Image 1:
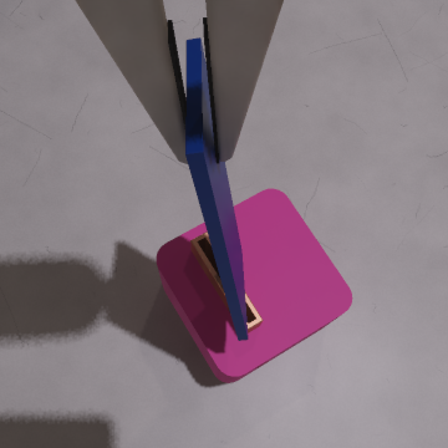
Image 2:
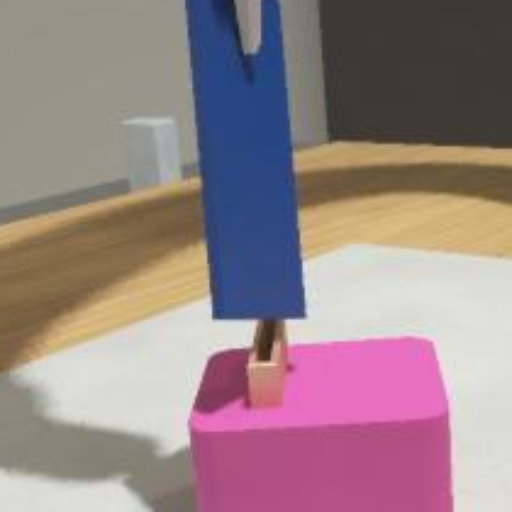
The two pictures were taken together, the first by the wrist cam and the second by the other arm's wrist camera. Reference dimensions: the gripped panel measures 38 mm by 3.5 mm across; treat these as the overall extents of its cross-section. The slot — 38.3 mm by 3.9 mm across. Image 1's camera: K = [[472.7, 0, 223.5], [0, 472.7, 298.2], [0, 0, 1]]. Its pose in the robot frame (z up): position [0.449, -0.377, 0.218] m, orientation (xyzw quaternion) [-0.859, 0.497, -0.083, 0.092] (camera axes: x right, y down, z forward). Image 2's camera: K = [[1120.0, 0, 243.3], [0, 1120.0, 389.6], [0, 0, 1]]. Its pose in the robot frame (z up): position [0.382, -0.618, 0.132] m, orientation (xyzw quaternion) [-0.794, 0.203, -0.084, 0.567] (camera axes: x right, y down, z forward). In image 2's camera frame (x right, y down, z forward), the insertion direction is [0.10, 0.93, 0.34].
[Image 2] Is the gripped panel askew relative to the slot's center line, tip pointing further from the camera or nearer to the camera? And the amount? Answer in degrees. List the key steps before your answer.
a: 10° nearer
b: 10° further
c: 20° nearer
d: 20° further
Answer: If it were straight, the gripped panel would be seen about 73° from end-on
It's seen about 93° from end-on
Its upper end leans 93 - 73 = 20° further from the camera, so its tip points nearer to the camera
=> c

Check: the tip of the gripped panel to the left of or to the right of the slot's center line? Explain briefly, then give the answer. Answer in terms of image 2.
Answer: Tip at (262, 319), slot at (267, 338)
Gap along the axis ≈ 8.0 mm
Pushed straight in, it lands at (265, 348)
Its miss has a component of 3.2 px to the left
Scale that way ≈ 3.83 px/mm
Offset = 3.2 / 3.83 = 0.8 mm
=> Left

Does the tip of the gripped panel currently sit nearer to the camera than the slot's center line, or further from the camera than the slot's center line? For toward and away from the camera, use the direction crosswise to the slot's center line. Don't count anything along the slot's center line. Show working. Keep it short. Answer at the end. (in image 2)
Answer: Image 2: tip at (262, 319), slot at (267, 338)
Image 1: tip at (240, 293), slot at (226, 279)
Let g be the gap along the axis, d the offset away from image 2's camera, and s the offset to the right in image 2
s ≈ -0.8 mm
In image 2 it looks 4.9 mm out along the axis: 0.95 g + 0.3 d = 4.9
In image 1 it looks 6.1 mm across the axis (right is positive): -0.73 d + 0.68 s = 6.1
Solving: g = 8.0 mm, d = -9.1 mm
=> Nearer

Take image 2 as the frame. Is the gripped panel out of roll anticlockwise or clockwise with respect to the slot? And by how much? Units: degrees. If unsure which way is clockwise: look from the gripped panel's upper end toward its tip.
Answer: Clockwise, 28°
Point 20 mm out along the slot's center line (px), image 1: (229, 263)
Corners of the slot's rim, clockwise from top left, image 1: (197, 241), (205, 237), (256, 318), (248, 323)
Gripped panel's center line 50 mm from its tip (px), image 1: (219, 202)
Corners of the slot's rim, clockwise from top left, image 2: (264, 317), (278, 316), (270, 361), (255, 362)
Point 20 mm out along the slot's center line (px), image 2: (260, 264)
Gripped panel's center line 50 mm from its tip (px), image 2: (245, 123)
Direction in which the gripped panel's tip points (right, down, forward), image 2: [0.09, 1.00, 0.01]
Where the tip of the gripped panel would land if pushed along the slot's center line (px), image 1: (238, 299)

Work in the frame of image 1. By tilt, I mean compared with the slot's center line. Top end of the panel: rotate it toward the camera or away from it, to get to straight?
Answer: Toward

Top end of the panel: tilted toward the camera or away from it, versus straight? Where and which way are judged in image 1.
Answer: Away
